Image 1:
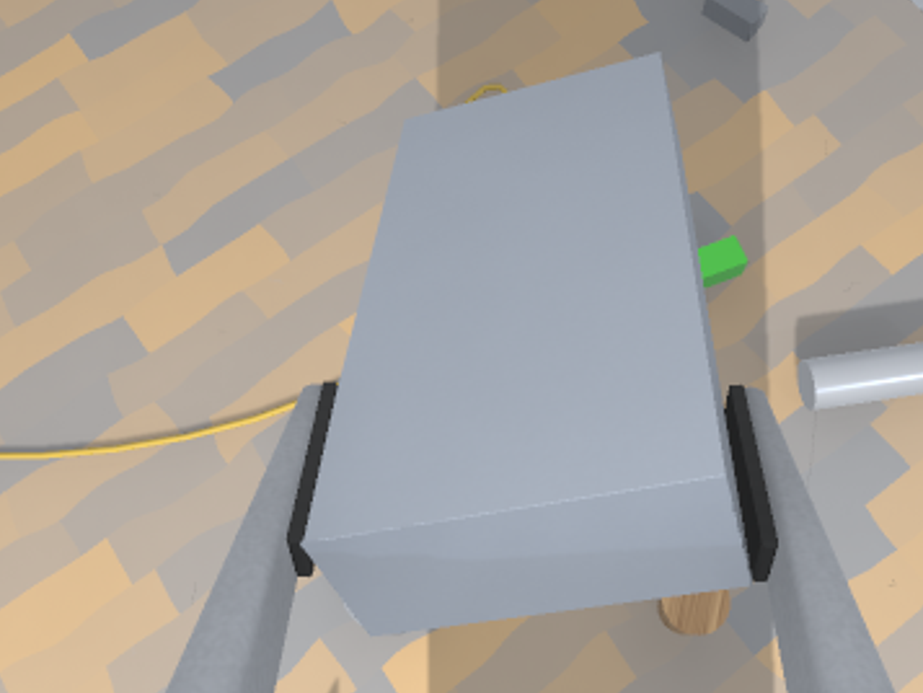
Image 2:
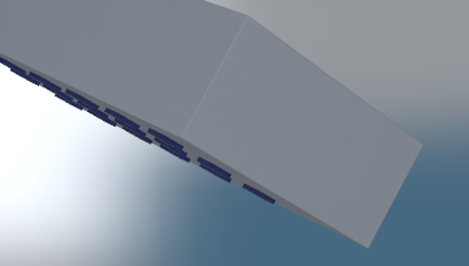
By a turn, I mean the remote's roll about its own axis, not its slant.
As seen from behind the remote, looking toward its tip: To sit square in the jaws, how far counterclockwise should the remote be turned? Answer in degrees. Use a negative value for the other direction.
-17
